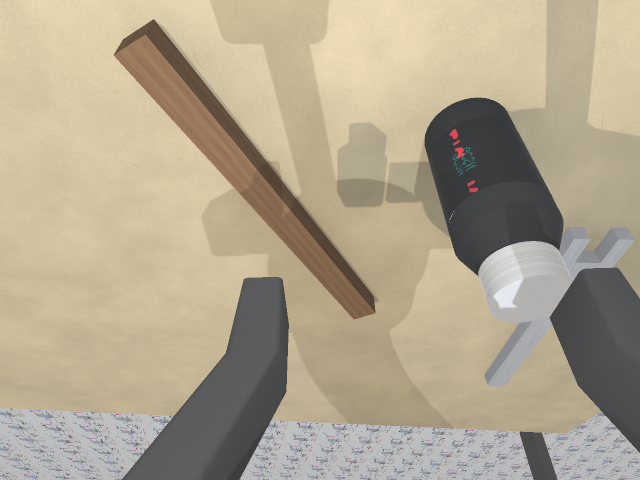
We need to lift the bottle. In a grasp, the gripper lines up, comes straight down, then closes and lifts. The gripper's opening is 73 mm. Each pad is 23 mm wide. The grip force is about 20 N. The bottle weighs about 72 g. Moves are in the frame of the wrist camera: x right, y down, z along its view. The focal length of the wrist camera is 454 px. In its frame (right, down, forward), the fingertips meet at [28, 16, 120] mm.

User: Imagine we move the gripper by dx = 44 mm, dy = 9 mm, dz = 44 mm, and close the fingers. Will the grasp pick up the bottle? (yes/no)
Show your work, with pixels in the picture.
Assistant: Open fingertips: [417, 310] and [620, 305]
Their height above the table: 89 mm
Way in: clear.
The fingers overlap it by 4 mm from their tips.
Width at the pads: 27 mm
Once gripped, the pads press on it about 5° from head-on.
Weight: about 72 g
Center of mass: [490, 195], 7 mm horizontally from the middle of where it's gripped
The pads can hold that.
Answer: yes
